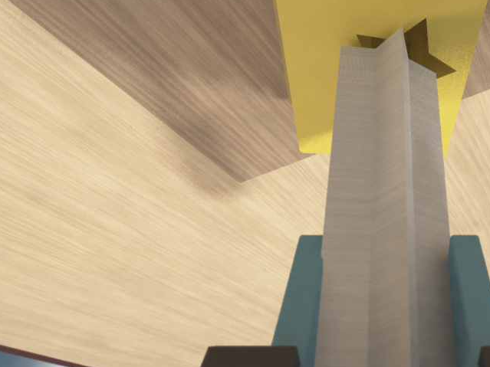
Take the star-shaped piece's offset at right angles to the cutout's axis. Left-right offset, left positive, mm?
7.2 mm
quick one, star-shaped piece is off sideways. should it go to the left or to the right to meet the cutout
to the right
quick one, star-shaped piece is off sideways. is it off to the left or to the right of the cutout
to the left
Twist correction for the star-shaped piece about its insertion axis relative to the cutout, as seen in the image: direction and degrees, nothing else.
clockwise 4°
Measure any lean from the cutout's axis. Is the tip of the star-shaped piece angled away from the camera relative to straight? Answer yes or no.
yes
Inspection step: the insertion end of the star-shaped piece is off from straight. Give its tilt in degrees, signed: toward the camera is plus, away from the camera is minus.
-2°
